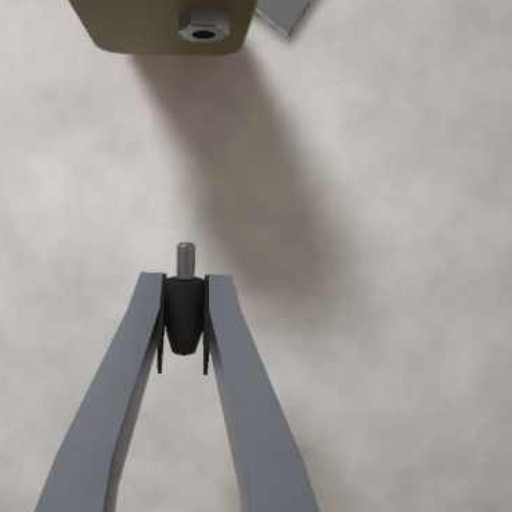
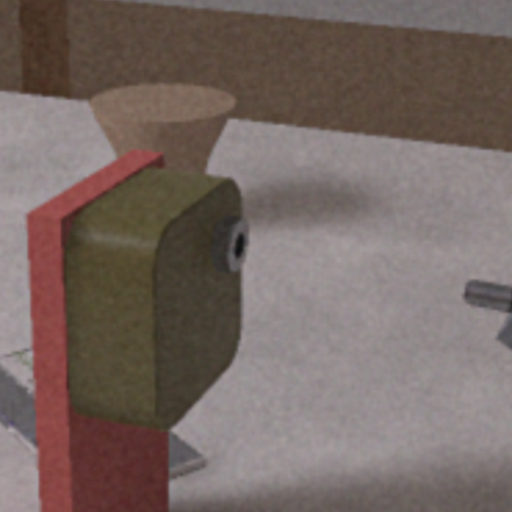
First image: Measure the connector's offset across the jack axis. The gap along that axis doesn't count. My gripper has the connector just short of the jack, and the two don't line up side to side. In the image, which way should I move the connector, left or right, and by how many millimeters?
Right, 3 mm
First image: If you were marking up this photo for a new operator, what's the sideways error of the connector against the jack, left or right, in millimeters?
Left, 3 mm
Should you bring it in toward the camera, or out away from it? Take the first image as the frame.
In toward the camera
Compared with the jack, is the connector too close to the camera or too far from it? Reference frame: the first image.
Too far
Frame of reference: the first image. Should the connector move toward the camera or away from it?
toward
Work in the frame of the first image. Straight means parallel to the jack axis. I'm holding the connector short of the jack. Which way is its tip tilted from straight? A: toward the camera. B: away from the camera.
A
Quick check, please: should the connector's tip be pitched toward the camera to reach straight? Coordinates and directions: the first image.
No
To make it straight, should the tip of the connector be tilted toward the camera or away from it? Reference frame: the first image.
The tip should be tilted 3° away from the camera.
